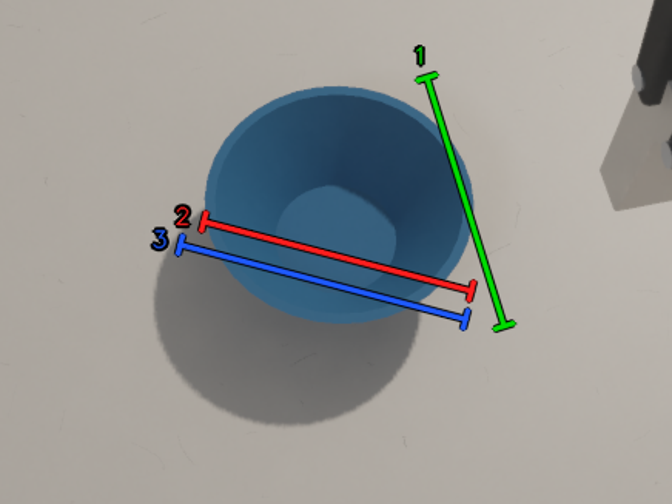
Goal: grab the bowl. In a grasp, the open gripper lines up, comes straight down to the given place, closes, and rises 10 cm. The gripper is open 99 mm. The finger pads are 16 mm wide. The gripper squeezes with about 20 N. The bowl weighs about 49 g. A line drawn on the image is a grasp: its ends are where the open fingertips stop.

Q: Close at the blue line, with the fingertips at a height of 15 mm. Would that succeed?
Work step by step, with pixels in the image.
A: Open fingertips: (180, 244) and (465, 319)
Way in: clear.
The fingers overlap it by 18 mm from their tips.
Width at the pads: 82 mm
Once gripped, the pads press on it about 20° from head-on.
Weight: about 49 g
Center of mass: (337, 224), 23 mm horizontally from the middle of where it's gripped
The pads can hold that.
Answer: Yes.
